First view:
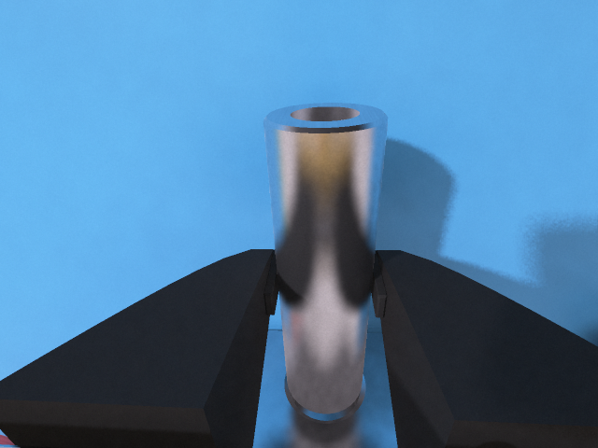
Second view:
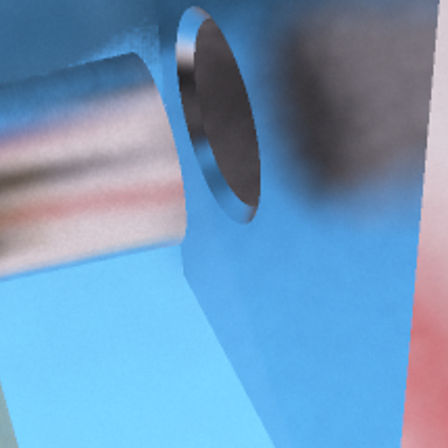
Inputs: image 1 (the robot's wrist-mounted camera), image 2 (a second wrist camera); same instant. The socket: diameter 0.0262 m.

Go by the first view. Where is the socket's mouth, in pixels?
(324, 381)

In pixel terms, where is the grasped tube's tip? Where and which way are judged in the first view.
(324, 376)

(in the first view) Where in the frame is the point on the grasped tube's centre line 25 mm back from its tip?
(324, 325)

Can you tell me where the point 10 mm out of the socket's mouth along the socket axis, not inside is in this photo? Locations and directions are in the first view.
(324, 364)

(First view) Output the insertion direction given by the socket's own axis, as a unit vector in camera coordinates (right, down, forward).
[0.04, 0.86, 0.50]

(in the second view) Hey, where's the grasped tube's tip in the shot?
(152, 147)

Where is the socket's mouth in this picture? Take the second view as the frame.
(213, 115)

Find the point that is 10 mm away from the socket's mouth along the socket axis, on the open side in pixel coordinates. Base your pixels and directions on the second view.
(140, 132)

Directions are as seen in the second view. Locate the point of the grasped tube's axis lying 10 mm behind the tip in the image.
(77, 164)

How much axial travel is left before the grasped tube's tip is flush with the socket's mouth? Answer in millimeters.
9.7 mm

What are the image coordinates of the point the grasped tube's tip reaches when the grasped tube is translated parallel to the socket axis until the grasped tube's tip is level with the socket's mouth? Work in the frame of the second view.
(225, 131)

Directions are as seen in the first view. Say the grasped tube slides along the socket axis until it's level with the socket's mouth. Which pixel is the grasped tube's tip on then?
(324, 392)

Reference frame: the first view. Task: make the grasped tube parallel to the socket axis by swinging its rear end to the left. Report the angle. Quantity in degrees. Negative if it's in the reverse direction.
0.0

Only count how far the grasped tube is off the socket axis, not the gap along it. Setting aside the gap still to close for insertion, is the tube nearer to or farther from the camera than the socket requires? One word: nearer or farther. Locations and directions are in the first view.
nearer

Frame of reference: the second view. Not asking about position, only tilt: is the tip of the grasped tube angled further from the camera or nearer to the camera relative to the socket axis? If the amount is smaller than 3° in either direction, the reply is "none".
none

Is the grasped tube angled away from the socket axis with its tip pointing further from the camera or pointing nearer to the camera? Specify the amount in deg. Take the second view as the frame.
0.0°
